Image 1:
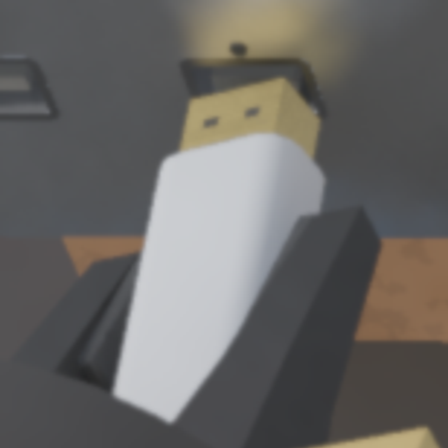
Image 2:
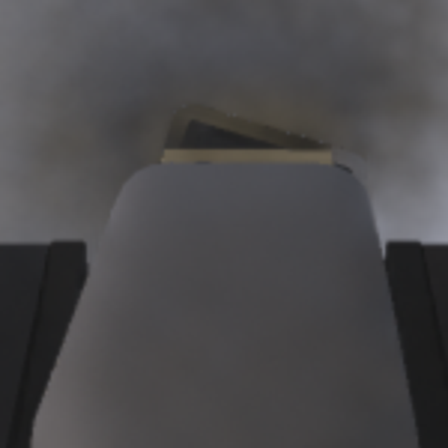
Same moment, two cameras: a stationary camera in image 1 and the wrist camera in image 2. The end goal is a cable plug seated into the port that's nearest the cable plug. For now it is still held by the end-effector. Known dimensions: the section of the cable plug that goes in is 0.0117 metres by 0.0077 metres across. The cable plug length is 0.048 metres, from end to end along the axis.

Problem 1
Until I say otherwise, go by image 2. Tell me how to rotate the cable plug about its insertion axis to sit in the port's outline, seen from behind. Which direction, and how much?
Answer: Clockwise, 18 degrees
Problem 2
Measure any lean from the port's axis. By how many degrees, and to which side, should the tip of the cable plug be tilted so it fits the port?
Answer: 2° to the left
